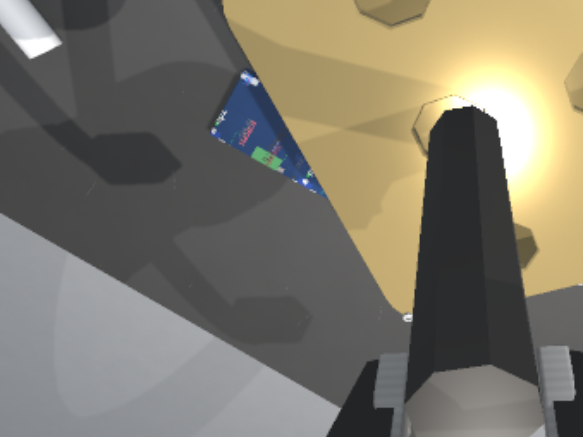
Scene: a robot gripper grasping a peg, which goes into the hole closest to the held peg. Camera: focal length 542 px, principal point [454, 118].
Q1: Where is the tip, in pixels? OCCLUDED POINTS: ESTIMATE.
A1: [465, 137]
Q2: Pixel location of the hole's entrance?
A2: [452, 132]
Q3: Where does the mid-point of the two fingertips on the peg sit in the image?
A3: [474, 361]
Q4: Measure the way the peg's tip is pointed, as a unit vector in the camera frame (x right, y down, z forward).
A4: [0.00, -0.44, 0.90]
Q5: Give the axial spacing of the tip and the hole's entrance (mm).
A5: 11 mm
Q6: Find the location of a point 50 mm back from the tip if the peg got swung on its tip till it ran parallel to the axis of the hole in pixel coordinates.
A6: [461, 222]
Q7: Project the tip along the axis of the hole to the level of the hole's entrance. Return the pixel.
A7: [466, 124]
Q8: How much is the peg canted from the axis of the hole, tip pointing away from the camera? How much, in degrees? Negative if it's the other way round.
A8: +1
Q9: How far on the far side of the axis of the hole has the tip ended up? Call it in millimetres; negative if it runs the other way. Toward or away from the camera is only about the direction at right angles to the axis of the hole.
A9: -4
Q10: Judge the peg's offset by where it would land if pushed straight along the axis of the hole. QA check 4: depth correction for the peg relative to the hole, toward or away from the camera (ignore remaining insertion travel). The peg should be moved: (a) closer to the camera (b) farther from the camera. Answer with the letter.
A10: b
